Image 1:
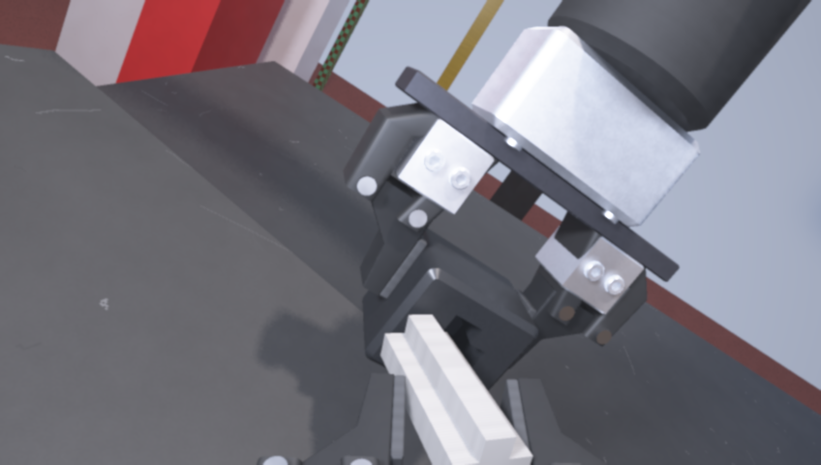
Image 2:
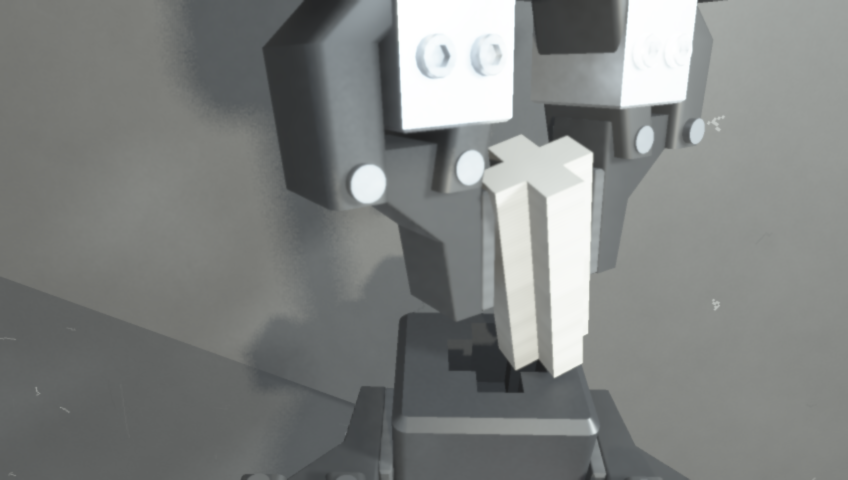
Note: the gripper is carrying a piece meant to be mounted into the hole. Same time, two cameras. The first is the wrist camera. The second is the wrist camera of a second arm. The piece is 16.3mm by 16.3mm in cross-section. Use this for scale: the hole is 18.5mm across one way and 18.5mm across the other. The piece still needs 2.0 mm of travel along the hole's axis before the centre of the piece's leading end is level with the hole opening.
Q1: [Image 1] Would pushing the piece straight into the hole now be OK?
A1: No. Tilt the piece's back end 12° to the left and 3° nearer to the camera, pivoting on its tip. Roll it 24° clockwise, as seen from its back end. Move the piece 7.8 mm to the right and 5.5 mm further from the camera. Then push it straight in.
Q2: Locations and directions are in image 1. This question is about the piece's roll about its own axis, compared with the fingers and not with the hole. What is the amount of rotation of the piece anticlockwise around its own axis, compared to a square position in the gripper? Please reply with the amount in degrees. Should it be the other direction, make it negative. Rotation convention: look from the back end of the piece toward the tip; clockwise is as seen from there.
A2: -9
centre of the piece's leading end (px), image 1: [414, 343]
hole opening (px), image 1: [447, 348]
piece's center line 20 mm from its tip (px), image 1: [445, 396]
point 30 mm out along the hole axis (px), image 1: [472, 437]
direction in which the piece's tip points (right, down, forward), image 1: [-0.33, -0.39, 0.86]
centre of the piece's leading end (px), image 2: [543, 340]
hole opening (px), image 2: [495, 355]
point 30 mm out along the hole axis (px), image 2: [510, 223]
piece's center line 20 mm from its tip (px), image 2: [539, 267]
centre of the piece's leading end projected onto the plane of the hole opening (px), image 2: [541, 348]
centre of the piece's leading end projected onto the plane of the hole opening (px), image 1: [413, 338]
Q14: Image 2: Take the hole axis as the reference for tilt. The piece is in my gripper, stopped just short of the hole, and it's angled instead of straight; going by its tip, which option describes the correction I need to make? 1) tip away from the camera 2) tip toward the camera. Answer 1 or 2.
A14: 2
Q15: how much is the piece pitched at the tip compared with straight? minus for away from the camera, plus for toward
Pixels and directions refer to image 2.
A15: -10°
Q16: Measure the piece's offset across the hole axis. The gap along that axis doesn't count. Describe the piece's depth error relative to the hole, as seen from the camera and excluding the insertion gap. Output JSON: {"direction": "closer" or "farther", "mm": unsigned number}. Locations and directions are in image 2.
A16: {"direction": "farther", "mm": 4.2}
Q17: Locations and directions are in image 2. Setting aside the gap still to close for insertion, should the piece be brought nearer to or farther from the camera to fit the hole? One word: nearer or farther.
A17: nearer
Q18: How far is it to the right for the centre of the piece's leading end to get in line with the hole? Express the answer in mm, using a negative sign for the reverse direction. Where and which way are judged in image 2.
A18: -8.5
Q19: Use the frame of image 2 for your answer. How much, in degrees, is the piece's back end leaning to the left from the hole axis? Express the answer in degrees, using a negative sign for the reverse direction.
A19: 8
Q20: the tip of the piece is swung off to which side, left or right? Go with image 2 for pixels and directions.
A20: right
